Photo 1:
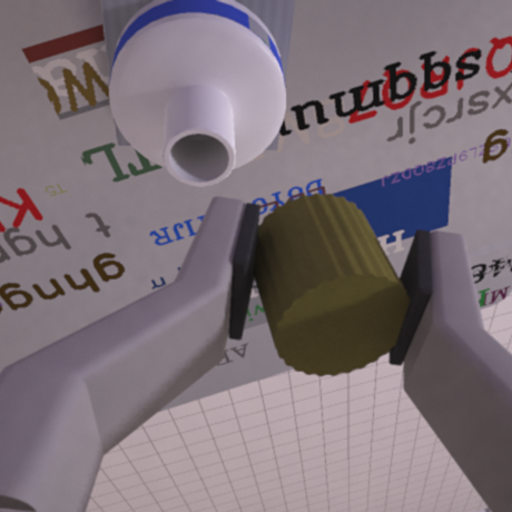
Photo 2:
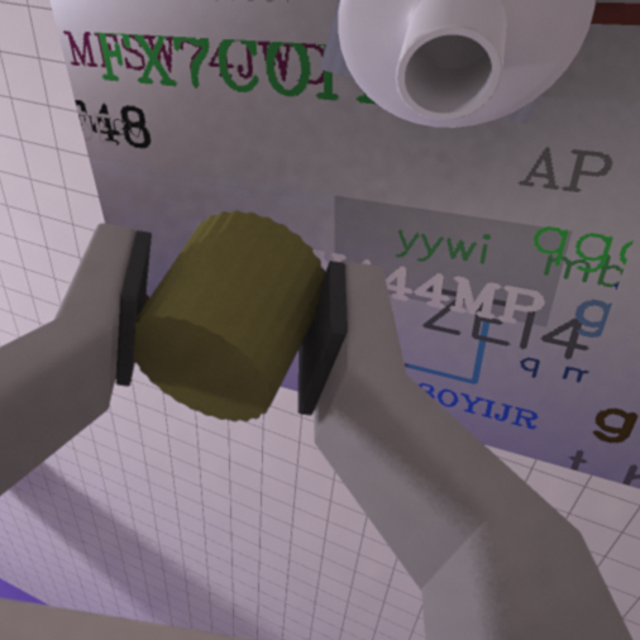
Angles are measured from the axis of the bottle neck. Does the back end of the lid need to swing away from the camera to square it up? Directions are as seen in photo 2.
No
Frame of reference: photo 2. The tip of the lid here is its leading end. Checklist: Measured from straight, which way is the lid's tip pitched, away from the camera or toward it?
The tip is pitched 7° toward the camera.
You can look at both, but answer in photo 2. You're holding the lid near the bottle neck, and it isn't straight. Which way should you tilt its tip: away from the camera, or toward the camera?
away
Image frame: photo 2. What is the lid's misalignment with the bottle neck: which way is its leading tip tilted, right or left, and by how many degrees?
Right, 8 degrees
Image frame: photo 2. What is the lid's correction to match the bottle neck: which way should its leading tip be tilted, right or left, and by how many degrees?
Left, 8 degrees
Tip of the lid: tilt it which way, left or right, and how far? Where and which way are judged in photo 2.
8° to the left
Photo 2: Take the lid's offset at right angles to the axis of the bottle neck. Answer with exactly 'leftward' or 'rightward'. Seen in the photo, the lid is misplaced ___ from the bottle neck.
leftward
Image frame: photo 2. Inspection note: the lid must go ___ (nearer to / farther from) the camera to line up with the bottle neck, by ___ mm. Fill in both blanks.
Nearer to, 15.1 mm
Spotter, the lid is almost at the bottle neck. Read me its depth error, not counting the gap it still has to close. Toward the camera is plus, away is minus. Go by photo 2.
-15.1 mm
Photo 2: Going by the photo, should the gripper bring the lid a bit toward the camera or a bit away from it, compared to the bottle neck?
A bit toward the camera, 15.1 mm.
